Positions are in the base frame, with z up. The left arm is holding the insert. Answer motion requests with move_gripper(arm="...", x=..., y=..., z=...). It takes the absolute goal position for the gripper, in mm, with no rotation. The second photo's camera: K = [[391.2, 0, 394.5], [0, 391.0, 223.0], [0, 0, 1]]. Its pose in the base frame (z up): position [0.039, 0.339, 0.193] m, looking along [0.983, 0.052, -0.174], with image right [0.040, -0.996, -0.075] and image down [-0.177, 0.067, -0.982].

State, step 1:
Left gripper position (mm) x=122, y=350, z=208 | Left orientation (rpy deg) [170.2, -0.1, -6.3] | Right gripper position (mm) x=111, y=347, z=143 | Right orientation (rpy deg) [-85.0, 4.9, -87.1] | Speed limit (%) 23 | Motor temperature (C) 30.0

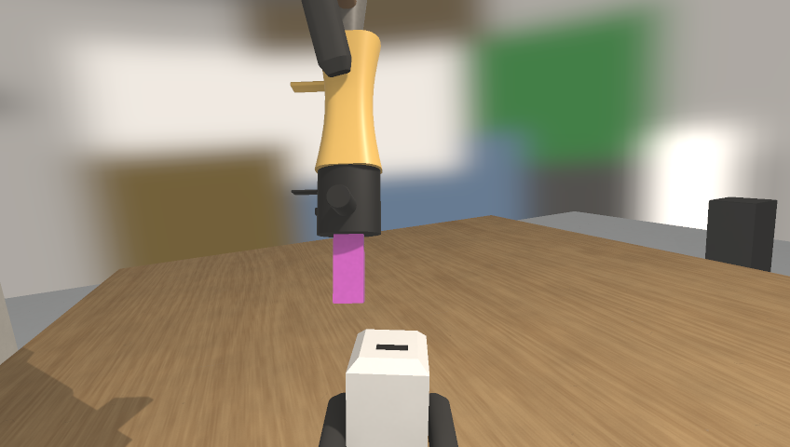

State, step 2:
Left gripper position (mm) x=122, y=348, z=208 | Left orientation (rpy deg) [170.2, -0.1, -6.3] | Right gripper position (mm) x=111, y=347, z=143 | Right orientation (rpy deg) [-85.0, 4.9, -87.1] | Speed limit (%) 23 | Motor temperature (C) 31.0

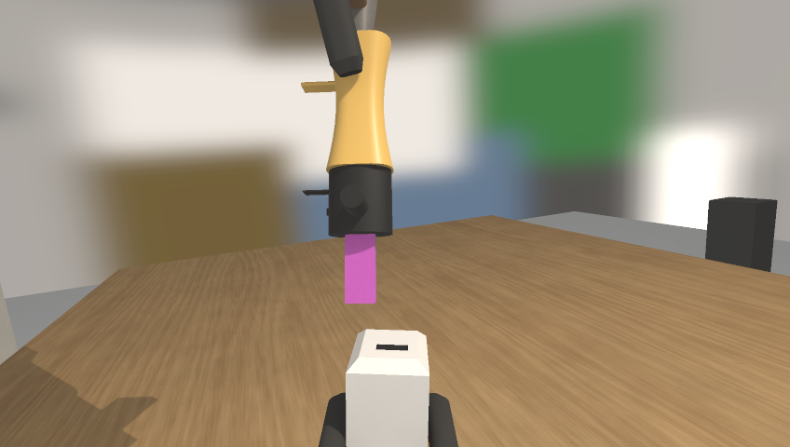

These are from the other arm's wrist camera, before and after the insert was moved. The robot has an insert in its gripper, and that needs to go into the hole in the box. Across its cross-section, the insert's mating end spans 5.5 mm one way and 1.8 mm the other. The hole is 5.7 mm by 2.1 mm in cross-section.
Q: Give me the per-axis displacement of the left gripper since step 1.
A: x=0, y=-2, z=0
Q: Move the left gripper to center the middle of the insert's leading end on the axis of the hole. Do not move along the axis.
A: move_gripper(arm="left", x=122, y=342, z=207)
